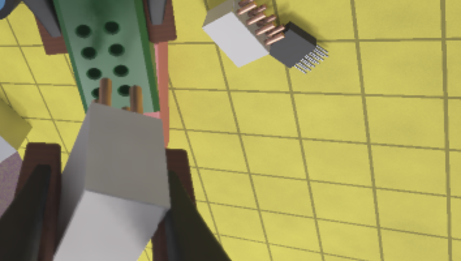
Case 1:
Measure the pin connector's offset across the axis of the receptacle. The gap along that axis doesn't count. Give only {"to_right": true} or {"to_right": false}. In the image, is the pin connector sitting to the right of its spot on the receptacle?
{"to_right": true}

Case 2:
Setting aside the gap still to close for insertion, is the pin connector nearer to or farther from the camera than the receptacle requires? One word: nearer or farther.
farther

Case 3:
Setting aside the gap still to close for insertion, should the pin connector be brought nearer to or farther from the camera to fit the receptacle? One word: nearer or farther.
nearer

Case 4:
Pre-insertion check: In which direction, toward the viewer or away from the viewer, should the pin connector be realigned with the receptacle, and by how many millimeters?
Toward the viewer, 4.9 mm

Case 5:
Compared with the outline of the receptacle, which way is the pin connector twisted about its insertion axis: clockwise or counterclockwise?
It's twisted clockwise.

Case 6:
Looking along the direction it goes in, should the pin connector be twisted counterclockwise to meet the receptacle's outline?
Yes.

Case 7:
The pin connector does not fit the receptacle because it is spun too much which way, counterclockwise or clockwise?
clockwise

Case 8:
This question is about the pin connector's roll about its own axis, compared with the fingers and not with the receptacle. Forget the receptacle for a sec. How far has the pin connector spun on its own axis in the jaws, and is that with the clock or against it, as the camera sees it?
16 degrees with the clock

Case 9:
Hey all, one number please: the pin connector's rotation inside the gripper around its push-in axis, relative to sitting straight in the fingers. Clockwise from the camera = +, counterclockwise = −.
16°

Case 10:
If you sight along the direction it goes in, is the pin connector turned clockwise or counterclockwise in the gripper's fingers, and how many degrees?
Clockwise, 16 degrees
